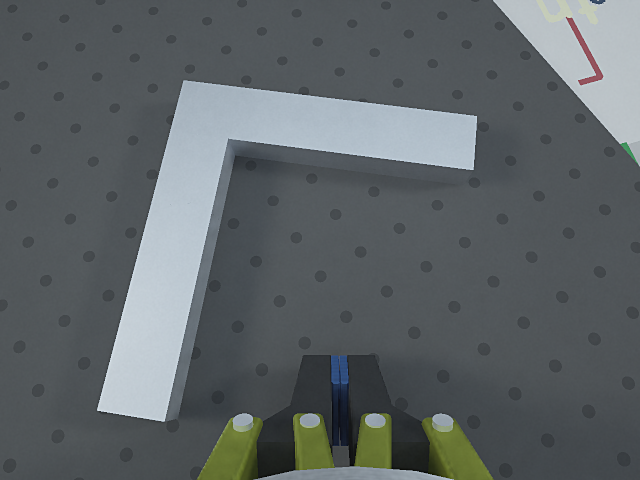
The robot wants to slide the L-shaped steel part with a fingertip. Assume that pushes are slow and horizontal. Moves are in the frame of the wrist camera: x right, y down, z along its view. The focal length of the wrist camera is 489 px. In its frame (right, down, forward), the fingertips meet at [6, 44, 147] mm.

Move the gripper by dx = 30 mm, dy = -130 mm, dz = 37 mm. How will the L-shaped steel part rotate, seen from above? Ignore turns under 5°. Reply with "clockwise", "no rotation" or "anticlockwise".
anticlockwise
